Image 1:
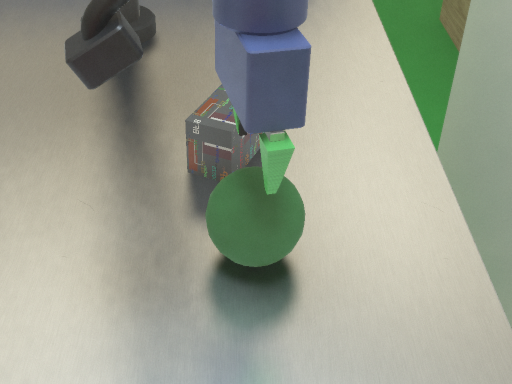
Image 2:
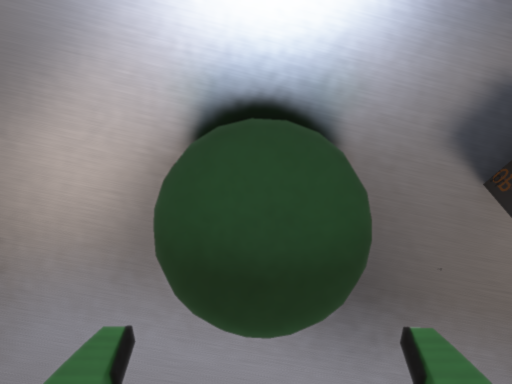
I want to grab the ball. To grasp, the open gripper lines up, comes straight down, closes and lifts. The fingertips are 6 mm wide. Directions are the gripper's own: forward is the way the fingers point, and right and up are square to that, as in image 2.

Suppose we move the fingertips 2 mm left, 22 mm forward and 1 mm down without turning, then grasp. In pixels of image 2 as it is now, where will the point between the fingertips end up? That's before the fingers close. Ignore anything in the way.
(260, 279)

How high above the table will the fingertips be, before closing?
63 mm

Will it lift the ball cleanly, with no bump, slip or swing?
No

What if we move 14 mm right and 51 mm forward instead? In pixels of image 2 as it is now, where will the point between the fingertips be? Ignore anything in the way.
(305, 218)

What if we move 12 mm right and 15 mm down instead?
(312, 374)

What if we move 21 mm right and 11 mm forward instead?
(346, 303)

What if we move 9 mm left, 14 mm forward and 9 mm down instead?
(233, 319)

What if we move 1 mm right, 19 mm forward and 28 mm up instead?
(269, 198)
